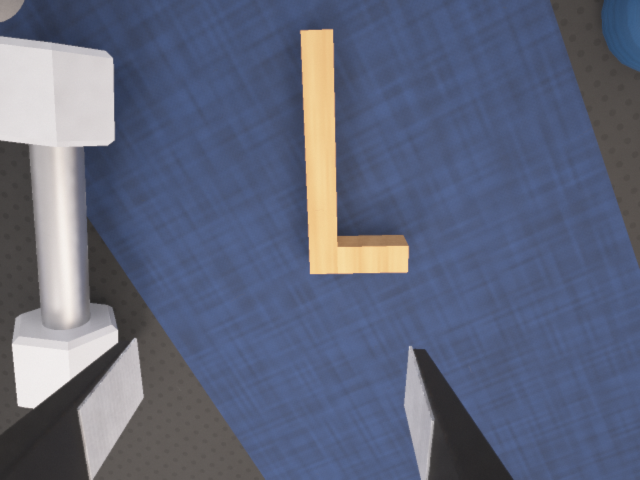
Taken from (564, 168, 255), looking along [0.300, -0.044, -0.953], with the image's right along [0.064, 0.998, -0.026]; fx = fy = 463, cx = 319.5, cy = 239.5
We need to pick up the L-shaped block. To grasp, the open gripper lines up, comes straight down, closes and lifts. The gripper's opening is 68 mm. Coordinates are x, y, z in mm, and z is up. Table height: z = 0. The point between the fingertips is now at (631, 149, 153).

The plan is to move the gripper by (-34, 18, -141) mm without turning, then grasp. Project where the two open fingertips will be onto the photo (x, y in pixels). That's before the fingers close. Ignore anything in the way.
(268, 157) and (398, 159)

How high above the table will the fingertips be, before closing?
12 mm

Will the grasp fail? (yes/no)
no
